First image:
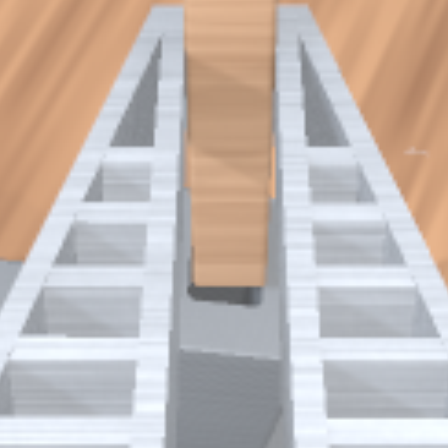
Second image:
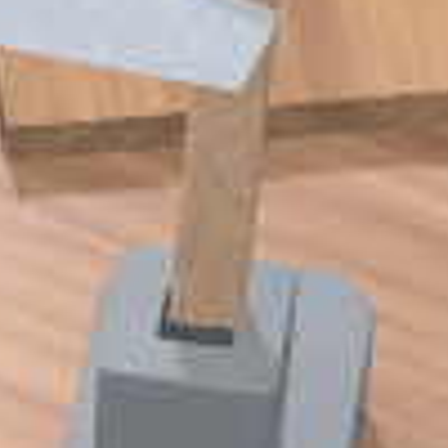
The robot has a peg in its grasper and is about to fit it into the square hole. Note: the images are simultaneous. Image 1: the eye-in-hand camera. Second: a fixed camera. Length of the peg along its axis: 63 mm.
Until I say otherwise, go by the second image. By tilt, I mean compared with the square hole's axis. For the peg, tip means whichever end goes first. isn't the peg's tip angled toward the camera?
yes
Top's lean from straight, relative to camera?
9° away from the camera.
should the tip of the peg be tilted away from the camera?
yes
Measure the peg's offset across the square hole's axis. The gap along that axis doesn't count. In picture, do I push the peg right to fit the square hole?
No
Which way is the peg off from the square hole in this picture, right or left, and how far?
Right, 0.9 mm
